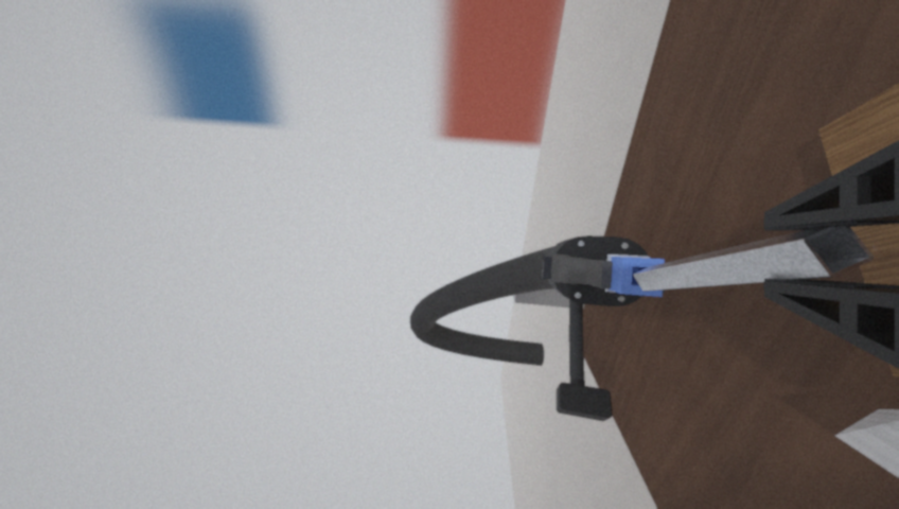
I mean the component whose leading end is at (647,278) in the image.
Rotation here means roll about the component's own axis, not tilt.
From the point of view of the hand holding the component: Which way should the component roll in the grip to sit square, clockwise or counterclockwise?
Clockwise
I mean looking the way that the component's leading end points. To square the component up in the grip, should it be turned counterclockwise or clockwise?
Clockwise
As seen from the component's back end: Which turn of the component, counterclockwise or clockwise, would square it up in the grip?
Clockwise
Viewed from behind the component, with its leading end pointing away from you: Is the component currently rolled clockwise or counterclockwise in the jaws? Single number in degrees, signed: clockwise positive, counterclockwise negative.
-27
